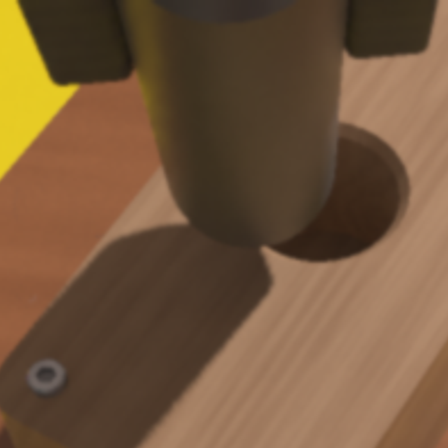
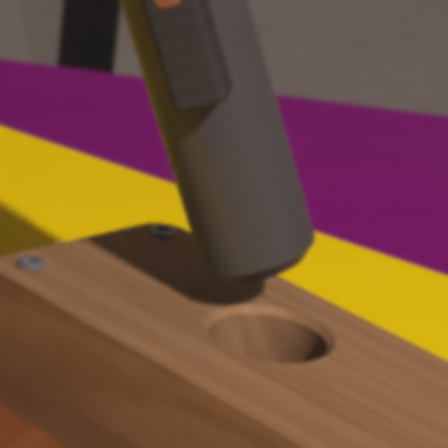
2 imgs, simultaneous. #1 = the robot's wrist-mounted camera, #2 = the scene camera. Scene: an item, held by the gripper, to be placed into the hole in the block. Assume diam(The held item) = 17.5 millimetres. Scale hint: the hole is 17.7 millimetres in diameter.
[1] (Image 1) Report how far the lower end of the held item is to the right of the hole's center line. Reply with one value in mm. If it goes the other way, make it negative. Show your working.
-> Lower end at (250, 168), hole at (319, 190)
Gap along the axis ≈ 7.4 mm
Pushed straight in, it lands at (254, 218)
Its miss has a component of 66.0 px left
Scale that way ≈ 9.19 px/mm
Offset = 66.0 / 9.19 = 7.2 mm
Answer: -7.2
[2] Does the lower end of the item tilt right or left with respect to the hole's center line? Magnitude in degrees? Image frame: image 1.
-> Left, 1 degree
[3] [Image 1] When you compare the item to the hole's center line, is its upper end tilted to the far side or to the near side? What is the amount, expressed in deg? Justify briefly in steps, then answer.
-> If it were straight, the item would be seen about 43° from end-on
It's seen about 19° from end-on
Its upper end leans 43 - 19 = 24° to the near side, so its lower end points to the far side
Answer: Near side, 24 degrees
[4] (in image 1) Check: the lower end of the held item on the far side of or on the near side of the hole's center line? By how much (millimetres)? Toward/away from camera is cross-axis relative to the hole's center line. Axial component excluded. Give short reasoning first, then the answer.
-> Image 1: lower end at (250, 168), hole at (319, 190)
Image 2: lower end at (262, 264), hole at (268, 332)
Let g be the gap along the axis, d the offset away from image 1's camera, and s the offset to the right in image 1
s ≈ -7.2 mm
In image 1 it looks 2.3 mm out along the axis: 0.67 g + 0.74 d + 0.02 s = 2.3
In image 2 it looks 9.8 mm out along the axis: 0.91 g - 0.04 d - 0.41 s = 9.8
Solving: g = 7.4 mm, d = -3.4 mm
Answer: Near side, 3.4 mm
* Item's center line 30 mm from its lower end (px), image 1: (237, 39)
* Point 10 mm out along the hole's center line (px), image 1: (317, 120)
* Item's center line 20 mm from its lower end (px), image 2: (225, 138)
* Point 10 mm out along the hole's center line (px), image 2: (278, 270)
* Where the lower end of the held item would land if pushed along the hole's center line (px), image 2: (255, 310)
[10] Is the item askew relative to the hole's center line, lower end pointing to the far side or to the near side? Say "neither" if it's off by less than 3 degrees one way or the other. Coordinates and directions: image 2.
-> neither
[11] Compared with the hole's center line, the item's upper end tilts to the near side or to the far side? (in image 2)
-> Far side
